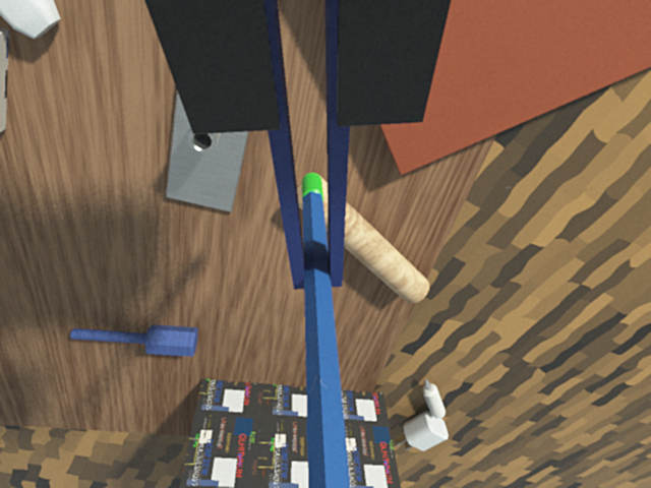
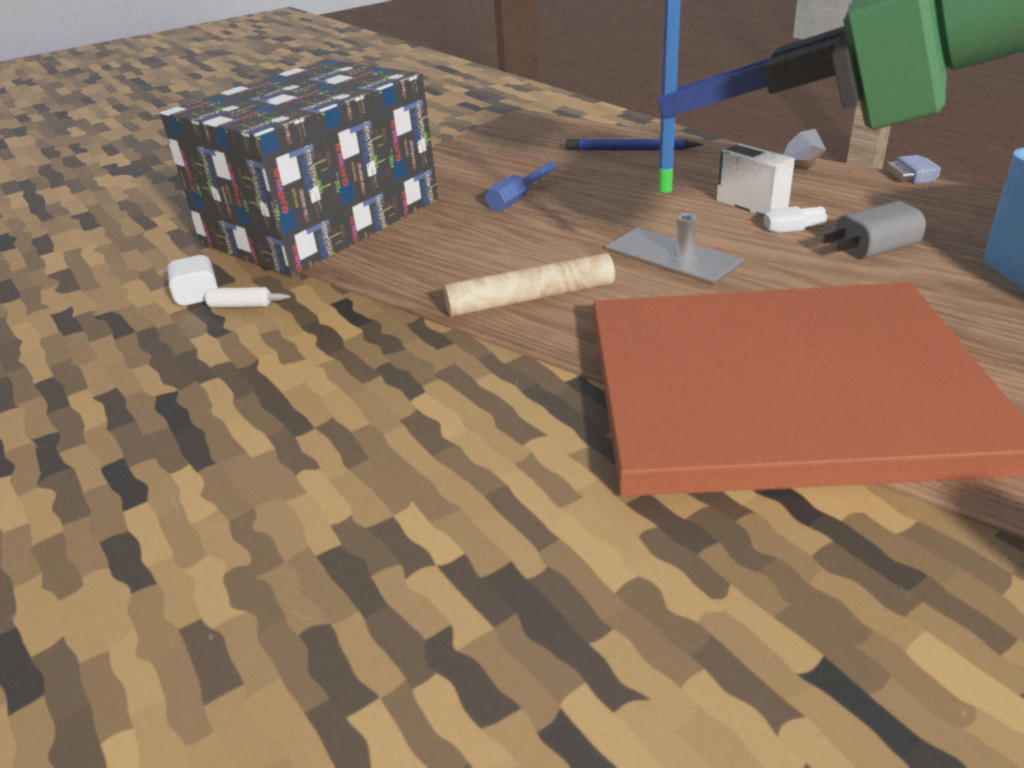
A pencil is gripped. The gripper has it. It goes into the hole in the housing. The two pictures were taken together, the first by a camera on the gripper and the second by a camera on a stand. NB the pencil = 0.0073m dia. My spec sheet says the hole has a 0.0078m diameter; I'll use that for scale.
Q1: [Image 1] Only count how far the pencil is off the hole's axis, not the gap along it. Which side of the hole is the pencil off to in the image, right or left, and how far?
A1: Right, 43.5 mm
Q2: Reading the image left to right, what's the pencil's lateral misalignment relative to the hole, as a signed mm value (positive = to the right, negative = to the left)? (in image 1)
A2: +43.5 mm
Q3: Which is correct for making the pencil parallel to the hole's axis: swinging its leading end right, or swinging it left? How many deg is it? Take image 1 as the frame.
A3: 0°
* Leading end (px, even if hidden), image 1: (311,180)
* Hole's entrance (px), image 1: (202,141)
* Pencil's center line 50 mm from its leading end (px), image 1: (317,272)
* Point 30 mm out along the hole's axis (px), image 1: (187,175)
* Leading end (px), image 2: (664,191)
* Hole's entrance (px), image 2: (686,217)
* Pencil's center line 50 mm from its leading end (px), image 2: (668,98)
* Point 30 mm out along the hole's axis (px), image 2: (689,169)
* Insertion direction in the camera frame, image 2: [0.07, 0.82, 0.57]
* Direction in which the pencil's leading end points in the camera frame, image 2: [0.07, 0.82, 0.57]
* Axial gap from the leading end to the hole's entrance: 33.9 mm
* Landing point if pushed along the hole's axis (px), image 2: (662,247)
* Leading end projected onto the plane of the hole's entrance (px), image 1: (309,142)
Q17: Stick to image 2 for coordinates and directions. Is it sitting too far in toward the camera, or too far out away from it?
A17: Too far in toward the camera
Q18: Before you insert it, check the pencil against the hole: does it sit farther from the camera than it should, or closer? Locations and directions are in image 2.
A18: Closer
